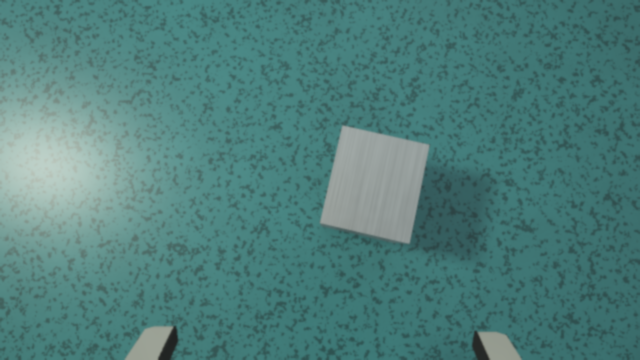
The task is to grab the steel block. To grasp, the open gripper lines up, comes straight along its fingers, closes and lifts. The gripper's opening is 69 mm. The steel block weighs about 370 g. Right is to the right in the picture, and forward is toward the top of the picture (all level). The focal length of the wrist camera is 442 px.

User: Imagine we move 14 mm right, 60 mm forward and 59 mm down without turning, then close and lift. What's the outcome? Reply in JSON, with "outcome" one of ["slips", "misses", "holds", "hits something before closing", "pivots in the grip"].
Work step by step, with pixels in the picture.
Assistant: Open fingertips: (271, 139) and (452, 141)
Their height above the table: 34 mm
Way in: clear.
The fingers overlap it by 7 mm from their tips.
Width at the pads: 33 mm
Once gripped, the pads press on it head-on.
Weight: about 370 g
Center of mass: (370, 189)
The pads can hold that.
Answer: {"outcome": "holds"}

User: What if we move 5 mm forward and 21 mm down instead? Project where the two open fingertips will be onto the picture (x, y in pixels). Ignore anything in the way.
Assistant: (202, 300) and (447, 304)

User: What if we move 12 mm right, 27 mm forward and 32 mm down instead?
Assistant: (253, 221) and (473, 224)
